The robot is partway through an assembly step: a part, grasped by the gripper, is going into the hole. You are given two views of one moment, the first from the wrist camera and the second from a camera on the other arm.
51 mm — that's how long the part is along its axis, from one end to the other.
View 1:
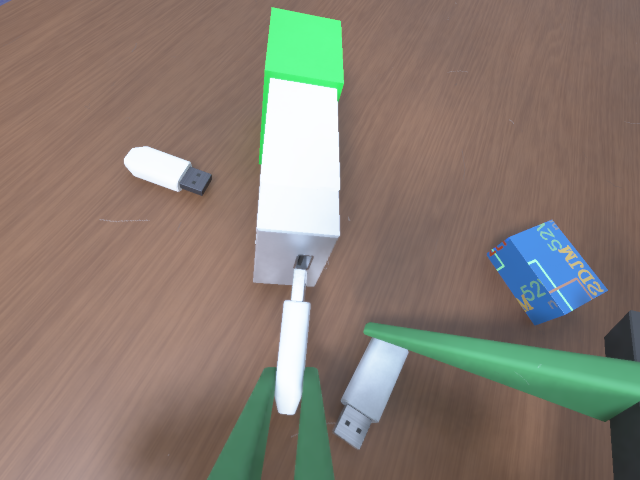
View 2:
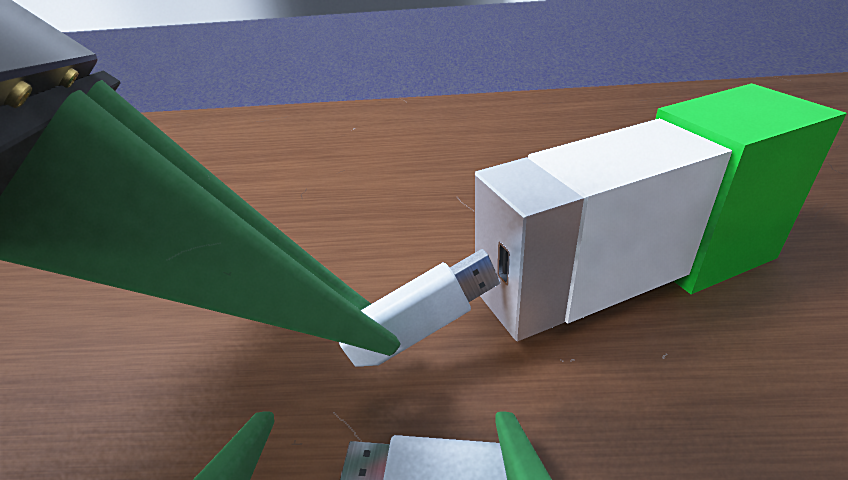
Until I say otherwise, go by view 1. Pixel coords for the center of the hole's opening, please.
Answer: (303, 262)
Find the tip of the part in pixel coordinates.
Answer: (300, 270)
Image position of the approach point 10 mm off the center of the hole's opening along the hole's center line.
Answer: (302, 286)
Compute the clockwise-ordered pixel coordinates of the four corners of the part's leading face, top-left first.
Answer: (293, 268), (305, 269), (307, 272), (296, 271)
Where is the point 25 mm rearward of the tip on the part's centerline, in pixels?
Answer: (294, 336)
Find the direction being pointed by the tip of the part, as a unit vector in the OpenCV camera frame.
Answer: [0.09, -0.98, 0.19]
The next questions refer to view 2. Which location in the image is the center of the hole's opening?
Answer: (503, 263)
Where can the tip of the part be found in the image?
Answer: (491, 265)
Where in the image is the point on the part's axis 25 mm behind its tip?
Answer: (421, 307)
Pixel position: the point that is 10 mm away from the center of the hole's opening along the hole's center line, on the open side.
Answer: (474, 273)
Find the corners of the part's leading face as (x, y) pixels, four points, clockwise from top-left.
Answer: (482, 248), (488, 254), (501, 283), (495, 276)
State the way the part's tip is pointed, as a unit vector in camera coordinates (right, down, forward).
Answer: [0.86, -0.50, 0.07]
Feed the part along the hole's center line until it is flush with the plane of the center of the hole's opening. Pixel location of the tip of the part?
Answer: (502, 262)
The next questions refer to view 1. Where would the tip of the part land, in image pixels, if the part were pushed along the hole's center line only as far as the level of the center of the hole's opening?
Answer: (301, 262)
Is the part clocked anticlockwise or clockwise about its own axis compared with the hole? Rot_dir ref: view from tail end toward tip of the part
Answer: Anticlockwise
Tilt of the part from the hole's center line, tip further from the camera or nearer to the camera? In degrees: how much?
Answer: Nearer, 17°
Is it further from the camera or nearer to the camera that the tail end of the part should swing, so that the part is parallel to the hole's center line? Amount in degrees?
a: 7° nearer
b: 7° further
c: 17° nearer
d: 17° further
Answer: c
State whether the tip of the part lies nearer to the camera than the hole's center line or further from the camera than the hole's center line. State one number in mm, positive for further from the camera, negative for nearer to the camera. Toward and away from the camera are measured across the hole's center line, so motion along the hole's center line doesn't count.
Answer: -0.1
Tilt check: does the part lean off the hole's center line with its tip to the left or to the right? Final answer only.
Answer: Right
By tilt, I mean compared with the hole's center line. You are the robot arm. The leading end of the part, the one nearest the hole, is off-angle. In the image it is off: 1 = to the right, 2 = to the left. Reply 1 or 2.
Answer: 1
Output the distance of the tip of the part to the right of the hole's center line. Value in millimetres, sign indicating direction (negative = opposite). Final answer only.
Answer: -0.8
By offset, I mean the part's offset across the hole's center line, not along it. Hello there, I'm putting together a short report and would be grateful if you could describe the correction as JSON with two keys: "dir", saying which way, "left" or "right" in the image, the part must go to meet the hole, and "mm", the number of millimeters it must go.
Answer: {"dir": "right", "mm": 0.8}
